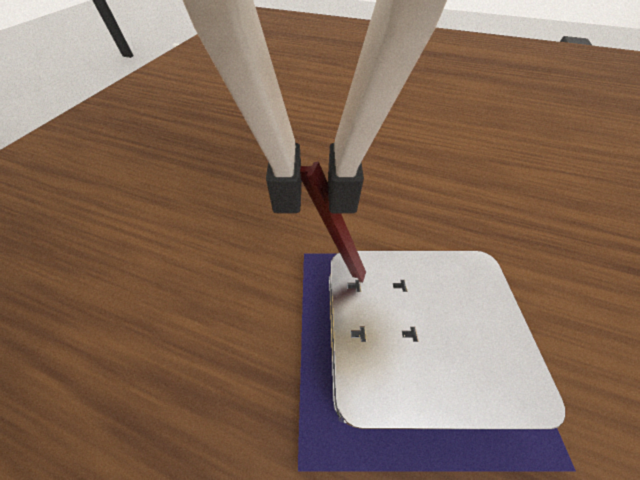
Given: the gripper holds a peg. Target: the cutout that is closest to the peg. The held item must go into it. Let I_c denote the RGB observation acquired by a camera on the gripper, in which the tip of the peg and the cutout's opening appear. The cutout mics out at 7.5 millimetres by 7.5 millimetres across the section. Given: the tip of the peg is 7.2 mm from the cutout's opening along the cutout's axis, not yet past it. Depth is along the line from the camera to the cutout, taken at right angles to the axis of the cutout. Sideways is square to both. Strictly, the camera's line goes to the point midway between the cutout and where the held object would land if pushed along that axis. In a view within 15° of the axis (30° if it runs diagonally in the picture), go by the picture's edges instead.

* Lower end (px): (358, 276)
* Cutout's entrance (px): (353, 285)
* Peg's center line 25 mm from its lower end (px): (347, 253)
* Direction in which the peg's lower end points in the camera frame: [0.35, 0.61, 0.71]
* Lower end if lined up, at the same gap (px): (355, 280)
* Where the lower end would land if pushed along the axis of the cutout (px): (357, 281)
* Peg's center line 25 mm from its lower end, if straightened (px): (365, 255)
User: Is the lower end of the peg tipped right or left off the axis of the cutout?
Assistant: Right
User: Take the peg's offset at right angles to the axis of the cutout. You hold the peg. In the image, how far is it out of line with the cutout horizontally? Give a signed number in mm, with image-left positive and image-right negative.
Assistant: -1.2 mm
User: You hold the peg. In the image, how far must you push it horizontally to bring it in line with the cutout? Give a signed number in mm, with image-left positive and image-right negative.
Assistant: +1.2 mm
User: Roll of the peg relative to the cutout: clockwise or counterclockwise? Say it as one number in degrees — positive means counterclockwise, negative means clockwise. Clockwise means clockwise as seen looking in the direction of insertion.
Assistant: -22.2
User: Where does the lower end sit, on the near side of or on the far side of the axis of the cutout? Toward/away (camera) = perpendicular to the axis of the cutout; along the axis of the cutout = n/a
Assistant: Far side
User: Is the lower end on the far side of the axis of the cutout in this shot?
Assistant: Yes
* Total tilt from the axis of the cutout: 21.2°
